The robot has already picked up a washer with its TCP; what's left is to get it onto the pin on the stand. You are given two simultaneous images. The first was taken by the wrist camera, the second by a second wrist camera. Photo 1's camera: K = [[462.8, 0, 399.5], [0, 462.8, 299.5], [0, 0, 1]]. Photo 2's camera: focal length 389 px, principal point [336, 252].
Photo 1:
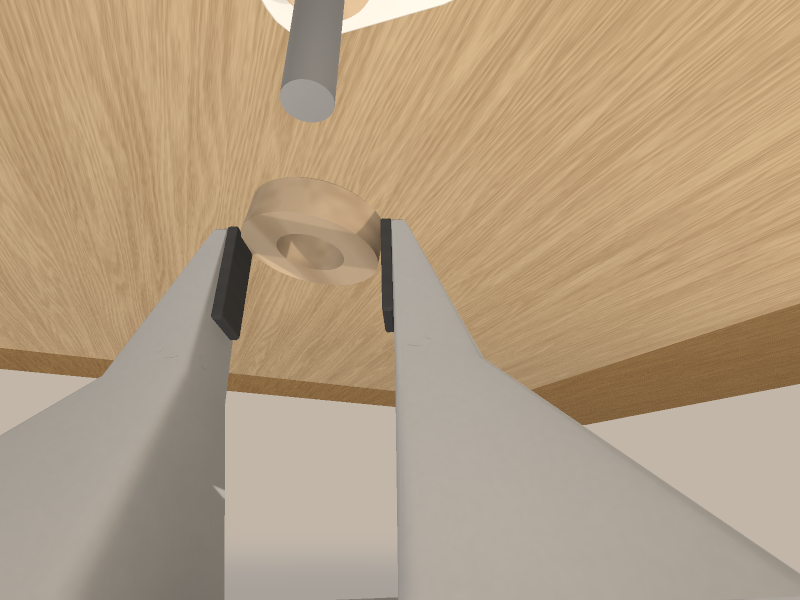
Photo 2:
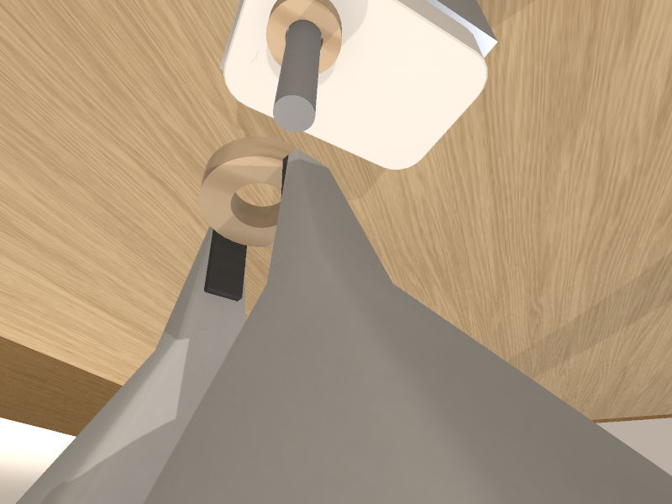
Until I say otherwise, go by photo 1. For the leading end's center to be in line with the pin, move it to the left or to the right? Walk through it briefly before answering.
Leading end at [319, 219], pin at [307, 101]
Gap along the axis ≈ 22.8 mm
Pushed straight on, it lands at [329, 114]
Its miss has a component of 23.8 px to the right
Scale that way ≈ 5.71 px/mm
Offset = 23.8 / 5.71 = 4.2 mm
Answer: Left
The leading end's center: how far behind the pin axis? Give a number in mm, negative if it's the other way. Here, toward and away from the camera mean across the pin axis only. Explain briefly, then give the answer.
Photo 1: leading end at [319, 219], pin at [307, 101]
Photo 2: leading end at [261, 185], pin at [294, 114]
Let g be the gap along the axis, d the offset away from photo 1's camera, and s the offset to the right in photo 1
s ≈ 4.2 mm
In photo 1 it looks 17.1 mm out along the axis: 0.7 g + 0.72 d - 0.02 s = 17.1
In photo 2 it looks 13.9 mm out along the axis: 0.56 g - 0.61 d + 0.56 s = 13.9
Solving: g = 22.6 mm, d = 1.9 mm
Answer: 1.9
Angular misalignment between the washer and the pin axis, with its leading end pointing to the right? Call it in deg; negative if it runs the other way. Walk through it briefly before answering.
Leading end at [319, 219]
10 mm back along its center line: [304, 273]
If it were straight, that would be at [314, 274]
The difference has a component of 9.4 px to the left
At about 6.63 px/mm, that's 9.4 / 6.63 = 1.4 mm
Its back end leans asin(1.4 / 10) = 8° that way, so its leading end points to the right
Answer: 8
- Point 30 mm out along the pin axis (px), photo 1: [288, 249]
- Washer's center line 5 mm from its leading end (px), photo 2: [260, 202]
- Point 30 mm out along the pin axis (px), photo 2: [281, 210]
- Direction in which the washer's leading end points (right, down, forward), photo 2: [-0.10, -0.73, 0.67]
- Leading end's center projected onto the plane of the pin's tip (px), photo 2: [274, 116]
